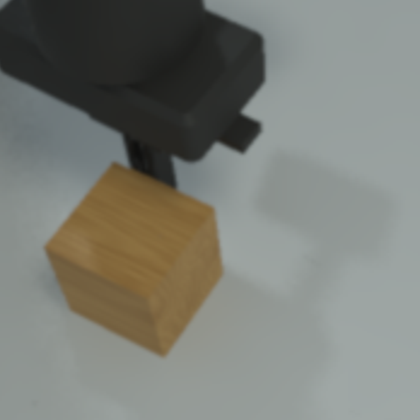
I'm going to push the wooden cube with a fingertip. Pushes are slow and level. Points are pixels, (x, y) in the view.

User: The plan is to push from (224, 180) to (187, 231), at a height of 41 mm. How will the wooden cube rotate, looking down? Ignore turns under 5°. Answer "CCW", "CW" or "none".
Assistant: CW
